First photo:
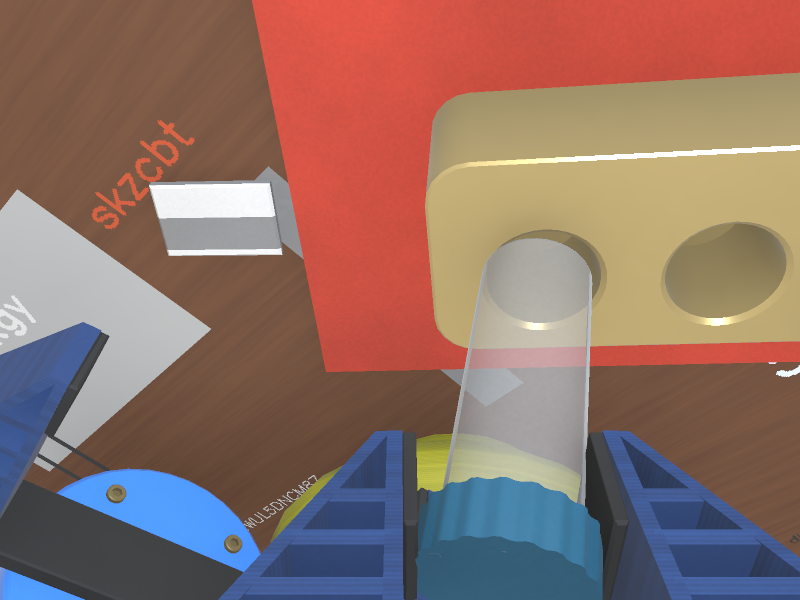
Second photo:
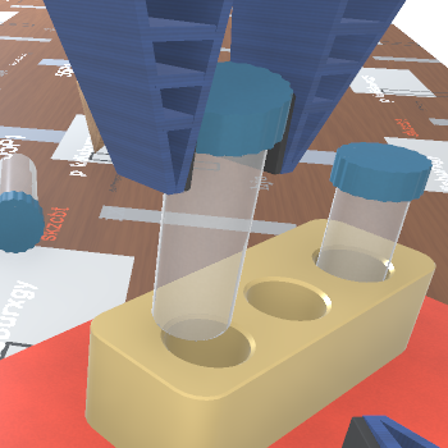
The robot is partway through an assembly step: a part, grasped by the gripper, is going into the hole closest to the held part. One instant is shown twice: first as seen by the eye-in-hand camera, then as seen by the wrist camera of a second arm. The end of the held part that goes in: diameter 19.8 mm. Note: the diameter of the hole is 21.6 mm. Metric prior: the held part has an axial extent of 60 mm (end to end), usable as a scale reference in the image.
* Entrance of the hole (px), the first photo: [543, 282]
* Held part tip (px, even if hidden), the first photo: [536, 277]
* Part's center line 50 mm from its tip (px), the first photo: [510, 517]
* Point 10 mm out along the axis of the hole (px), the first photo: [547, 314]
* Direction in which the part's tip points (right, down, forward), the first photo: [0.19, -0.68, 0.71]
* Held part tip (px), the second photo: [190, 316]
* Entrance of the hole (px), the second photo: [207, 339]
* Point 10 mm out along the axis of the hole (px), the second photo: [213, 305]
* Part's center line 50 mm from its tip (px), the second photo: [218, 135]
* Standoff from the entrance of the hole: 5.2 mm
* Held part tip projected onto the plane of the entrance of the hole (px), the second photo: [188, 332]
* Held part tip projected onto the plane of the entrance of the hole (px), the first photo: [534, 261]
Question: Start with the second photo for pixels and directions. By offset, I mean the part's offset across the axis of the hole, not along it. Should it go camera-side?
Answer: Yes.
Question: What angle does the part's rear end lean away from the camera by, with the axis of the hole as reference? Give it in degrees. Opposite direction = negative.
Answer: -10
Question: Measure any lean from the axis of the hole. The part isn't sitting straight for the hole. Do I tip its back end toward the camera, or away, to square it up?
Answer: Away
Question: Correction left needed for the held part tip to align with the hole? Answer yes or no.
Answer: No
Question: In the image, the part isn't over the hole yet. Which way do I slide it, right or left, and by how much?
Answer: Right, 5.0 mm
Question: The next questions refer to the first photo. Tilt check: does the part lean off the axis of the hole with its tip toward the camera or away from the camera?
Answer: Toward
